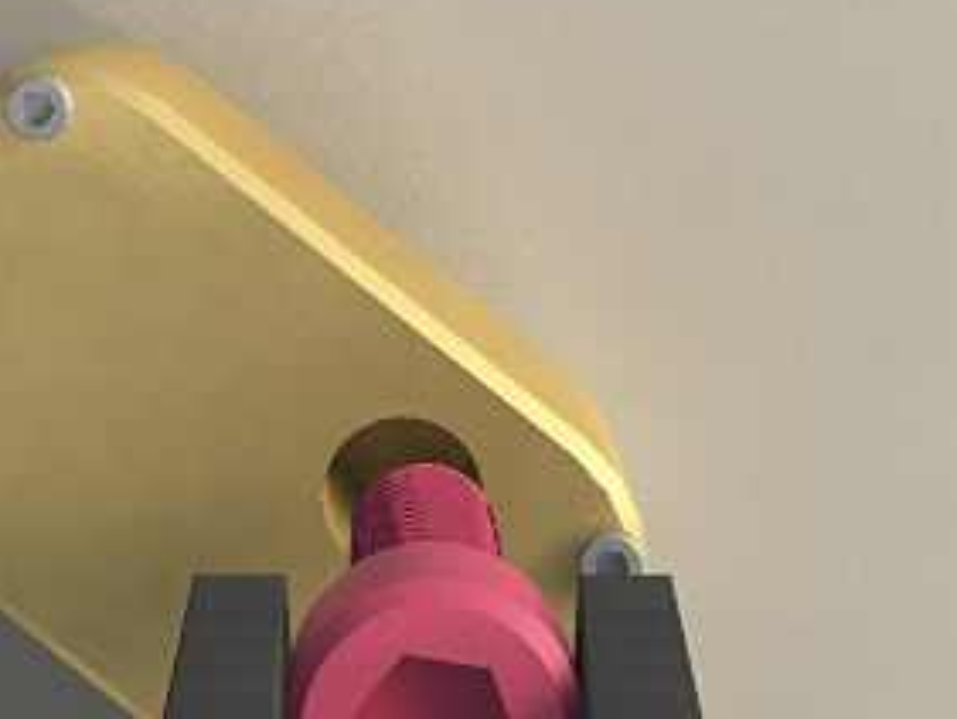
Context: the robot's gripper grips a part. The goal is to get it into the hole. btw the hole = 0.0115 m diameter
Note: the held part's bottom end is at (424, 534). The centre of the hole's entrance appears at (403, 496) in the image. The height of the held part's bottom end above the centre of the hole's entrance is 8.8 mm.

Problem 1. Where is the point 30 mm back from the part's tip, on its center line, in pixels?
(431, 698)
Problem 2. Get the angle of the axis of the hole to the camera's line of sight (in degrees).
16.0°
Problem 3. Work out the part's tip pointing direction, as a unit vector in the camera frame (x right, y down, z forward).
[-0.02, 0.00, 1.00]
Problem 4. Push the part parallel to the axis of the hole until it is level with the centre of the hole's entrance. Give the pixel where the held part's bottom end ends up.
(424, 496)
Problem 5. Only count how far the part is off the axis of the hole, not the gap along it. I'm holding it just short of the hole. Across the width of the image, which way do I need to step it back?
To the left.
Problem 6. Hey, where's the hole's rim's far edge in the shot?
(401, 577)
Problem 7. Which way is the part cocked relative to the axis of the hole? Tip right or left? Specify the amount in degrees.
left, 0.8°
